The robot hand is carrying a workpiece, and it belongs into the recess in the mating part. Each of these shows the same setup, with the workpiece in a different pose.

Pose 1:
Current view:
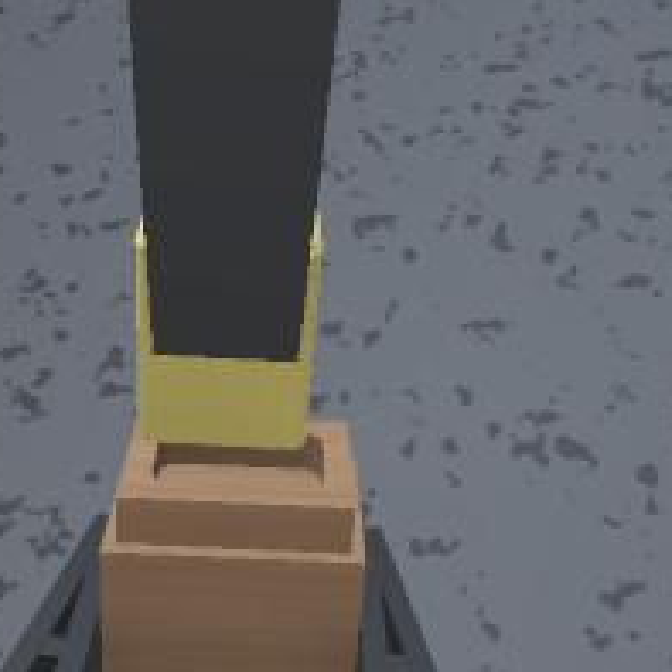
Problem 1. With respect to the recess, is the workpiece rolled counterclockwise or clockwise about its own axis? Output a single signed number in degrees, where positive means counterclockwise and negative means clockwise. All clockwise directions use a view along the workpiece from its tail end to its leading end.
0.0
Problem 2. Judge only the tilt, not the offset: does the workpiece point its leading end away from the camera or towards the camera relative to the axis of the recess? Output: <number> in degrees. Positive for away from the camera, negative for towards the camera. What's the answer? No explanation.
8.1
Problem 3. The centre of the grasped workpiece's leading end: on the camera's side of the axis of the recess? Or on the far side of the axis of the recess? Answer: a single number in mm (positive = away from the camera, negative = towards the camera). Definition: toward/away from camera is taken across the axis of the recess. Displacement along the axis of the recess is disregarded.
-1.3
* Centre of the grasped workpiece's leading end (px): [224, 420]
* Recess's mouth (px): [239, 457]

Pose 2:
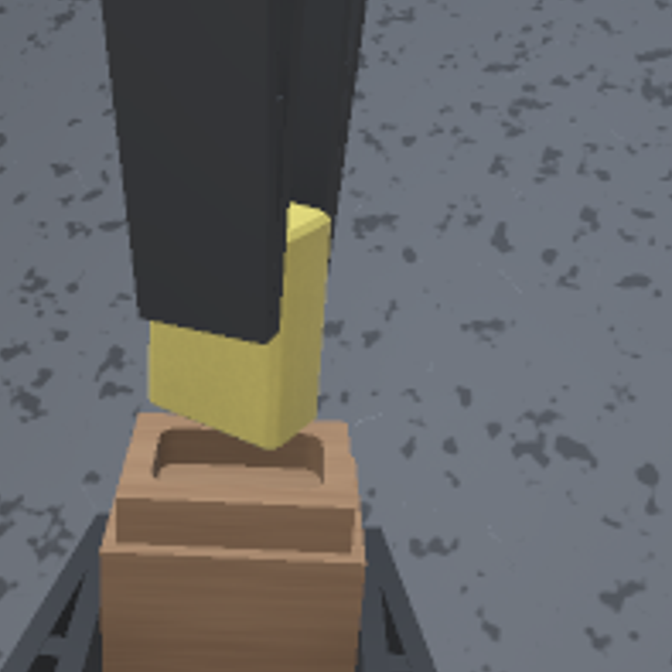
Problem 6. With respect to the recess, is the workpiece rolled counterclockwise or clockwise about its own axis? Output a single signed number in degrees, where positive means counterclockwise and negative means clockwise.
-32.2
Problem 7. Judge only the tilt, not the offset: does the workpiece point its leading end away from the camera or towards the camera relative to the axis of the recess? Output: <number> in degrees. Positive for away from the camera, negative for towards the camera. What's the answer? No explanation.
0.0
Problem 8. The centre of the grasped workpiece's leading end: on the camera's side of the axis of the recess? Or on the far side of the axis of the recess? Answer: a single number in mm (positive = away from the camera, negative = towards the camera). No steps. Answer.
2.2
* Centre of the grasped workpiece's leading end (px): [232, 412]
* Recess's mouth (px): [239, 457]

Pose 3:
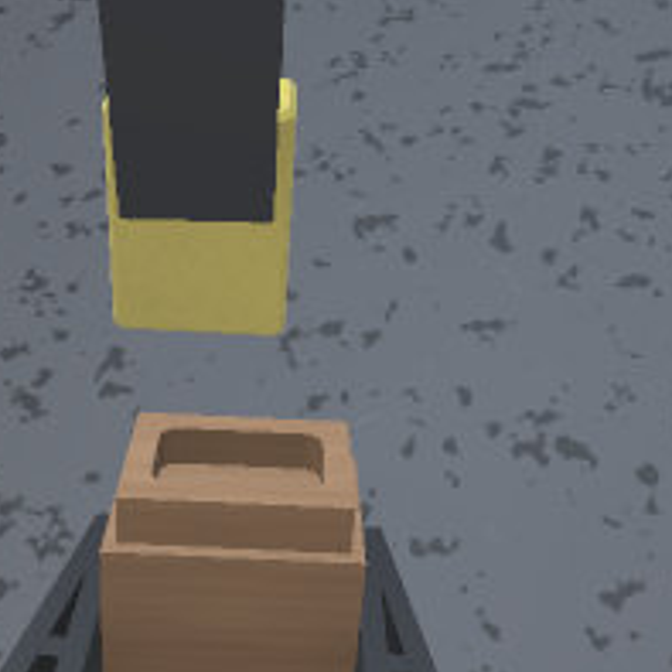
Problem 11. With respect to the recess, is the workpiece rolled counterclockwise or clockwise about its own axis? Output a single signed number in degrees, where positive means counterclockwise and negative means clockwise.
-0.5
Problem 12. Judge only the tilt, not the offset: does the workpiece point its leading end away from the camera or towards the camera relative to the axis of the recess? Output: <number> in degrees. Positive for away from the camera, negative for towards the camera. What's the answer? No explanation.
8.4
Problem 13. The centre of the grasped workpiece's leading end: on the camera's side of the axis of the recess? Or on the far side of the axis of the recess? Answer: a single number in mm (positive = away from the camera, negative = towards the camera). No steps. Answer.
0.5
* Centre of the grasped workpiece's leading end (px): [202, 310]
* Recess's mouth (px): [239, 457]

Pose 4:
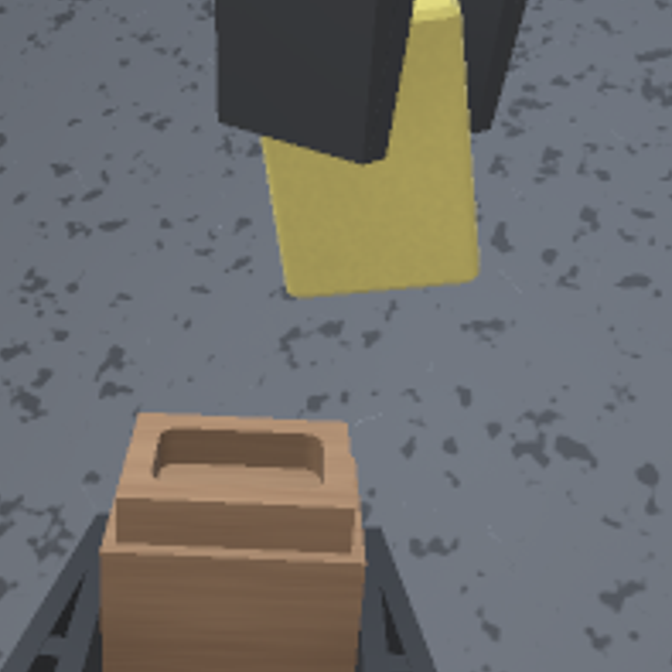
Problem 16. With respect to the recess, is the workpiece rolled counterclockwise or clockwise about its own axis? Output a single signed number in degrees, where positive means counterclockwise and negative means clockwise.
-4.8
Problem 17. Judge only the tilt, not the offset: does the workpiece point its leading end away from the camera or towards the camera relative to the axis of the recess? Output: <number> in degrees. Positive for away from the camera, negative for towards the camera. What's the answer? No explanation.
4.5
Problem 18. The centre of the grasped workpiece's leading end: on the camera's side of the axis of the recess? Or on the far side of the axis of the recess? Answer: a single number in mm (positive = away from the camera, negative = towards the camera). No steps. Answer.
-8.8
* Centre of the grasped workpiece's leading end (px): [382, 270]
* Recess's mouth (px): [239, 457]

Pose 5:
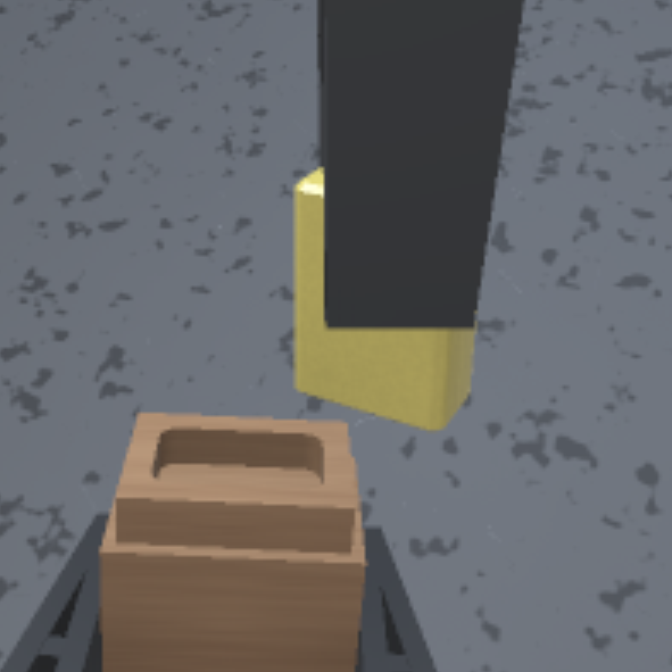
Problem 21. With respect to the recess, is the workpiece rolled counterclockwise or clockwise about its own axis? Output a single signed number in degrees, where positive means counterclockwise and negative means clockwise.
-29.2
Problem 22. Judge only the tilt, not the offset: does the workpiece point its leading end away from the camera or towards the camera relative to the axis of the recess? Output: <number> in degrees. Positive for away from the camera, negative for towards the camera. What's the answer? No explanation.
3.0
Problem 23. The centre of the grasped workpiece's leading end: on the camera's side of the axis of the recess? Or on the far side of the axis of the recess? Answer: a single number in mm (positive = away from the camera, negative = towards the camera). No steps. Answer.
1.0
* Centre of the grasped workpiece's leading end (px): [381, 393]
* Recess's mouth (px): [239, 457]

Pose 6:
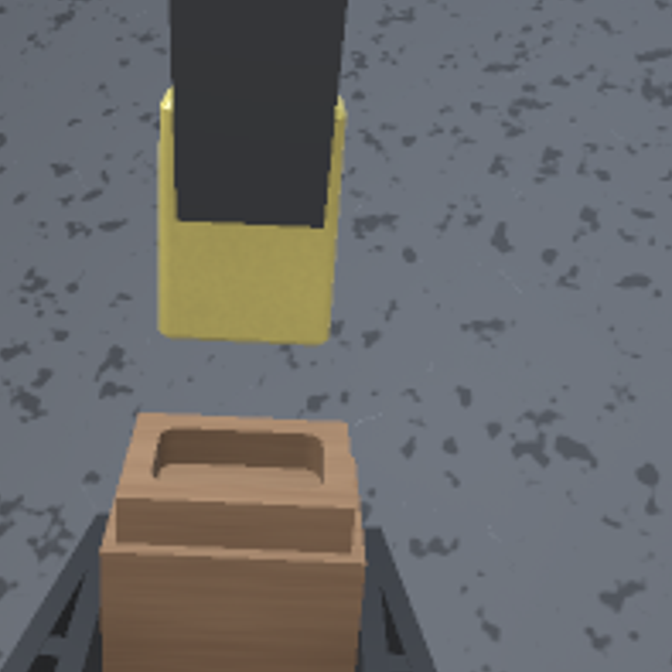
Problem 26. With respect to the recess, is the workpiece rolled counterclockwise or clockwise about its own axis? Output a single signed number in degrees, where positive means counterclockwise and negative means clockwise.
0.0
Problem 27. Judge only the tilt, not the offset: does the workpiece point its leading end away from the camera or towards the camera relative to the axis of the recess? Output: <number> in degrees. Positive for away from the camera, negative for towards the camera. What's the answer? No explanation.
0.0
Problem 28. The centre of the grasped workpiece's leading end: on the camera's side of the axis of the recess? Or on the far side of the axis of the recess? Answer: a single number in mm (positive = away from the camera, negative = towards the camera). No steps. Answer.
0.0
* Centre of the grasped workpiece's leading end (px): [245, 324]
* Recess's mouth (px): [239, 457]

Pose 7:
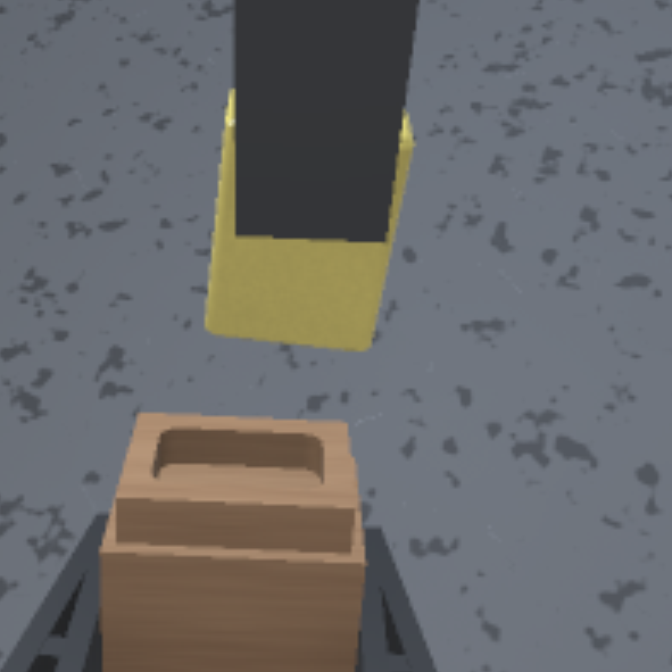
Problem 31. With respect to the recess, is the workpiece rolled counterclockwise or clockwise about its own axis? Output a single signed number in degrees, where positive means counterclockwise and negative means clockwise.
0.0
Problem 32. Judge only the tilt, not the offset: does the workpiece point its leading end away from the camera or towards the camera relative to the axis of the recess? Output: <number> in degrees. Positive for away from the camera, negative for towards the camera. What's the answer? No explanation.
10.0
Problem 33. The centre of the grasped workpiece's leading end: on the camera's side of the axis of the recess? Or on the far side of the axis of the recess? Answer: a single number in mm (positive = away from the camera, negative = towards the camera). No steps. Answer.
1.5
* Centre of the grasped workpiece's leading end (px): [288, 320]
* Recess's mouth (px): [239, 457]

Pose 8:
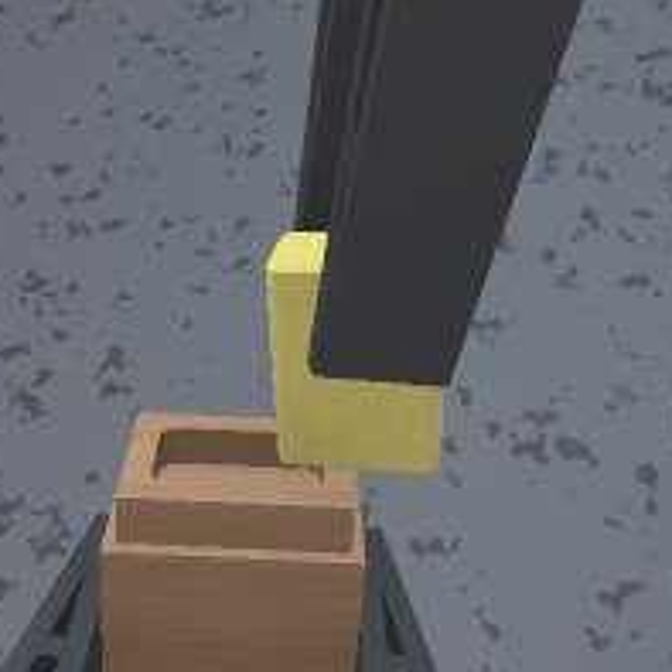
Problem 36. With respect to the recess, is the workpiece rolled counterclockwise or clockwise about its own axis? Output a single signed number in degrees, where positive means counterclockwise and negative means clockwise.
-10.8
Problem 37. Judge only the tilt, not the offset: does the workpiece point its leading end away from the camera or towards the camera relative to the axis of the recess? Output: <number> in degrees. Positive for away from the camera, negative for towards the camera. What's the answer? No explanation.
1.9
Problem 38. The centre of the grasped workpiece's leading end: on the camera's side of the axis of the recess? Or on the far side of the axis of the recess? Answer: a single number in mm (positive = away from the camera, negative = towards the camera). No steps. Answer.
1.8
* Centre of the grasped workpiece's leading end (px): [361, 448]
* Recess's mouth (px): [239, 457]
